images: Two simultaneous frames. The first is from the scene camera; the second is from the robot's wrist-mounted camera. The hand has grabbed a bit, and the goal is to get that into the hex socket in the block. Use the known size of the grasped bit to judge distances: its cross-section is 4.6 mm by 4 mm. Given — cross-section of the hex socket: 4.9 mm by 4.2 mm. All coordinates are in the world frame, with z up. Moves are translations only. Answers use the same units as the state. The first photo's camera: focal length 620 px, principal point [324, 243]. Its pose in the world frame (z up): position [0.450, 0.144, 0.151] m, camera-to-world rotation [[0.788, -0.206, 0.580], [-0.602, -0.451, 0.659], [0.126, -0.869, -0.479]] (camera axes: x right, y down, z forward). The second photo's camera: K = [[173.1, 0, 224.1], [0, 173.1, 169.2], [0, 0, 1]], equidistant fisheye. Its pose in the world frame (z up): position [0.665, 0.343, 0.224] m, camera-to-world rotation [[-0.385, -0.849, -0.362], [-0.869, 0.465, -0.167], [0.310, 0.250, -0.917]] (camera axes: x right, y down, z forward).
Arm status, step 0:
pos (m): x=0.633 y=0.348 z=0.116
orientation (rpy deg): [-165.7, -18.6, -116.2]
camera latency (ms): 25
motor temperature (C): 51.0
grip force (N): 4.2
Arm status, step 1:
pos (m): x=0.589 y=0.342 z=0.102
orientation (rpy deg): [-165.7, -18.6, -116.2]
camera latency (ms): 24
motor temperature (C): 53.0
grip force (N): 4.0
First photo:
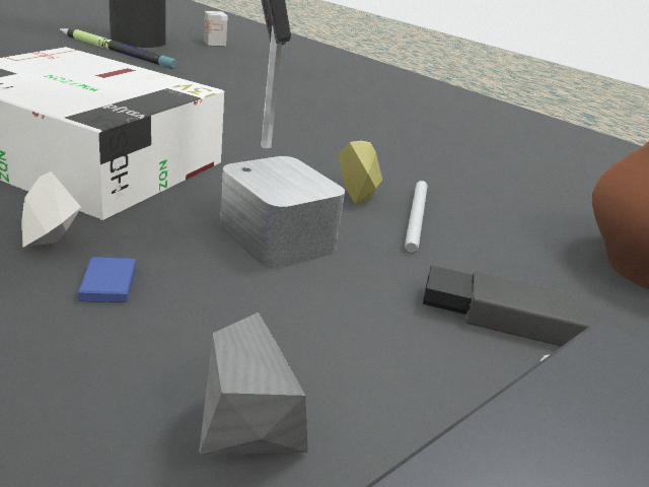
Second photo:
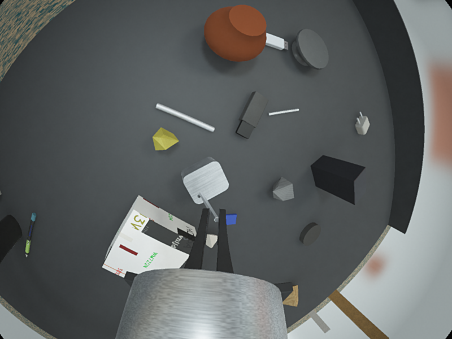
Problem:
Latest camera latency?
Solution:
24 ms
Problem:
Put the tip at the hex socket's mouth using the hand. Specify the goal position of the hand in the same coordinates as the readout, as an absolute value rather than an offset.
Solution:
x=0.582 y=0.345 z=0.091
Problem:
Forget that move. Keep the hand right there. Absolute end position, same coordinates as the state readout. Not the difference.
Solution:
x=0.589 y=0.342 z=0.102
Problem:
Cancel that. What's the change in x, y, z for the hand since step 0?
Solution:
x=-0.044 y=-0.006 z=-0.014
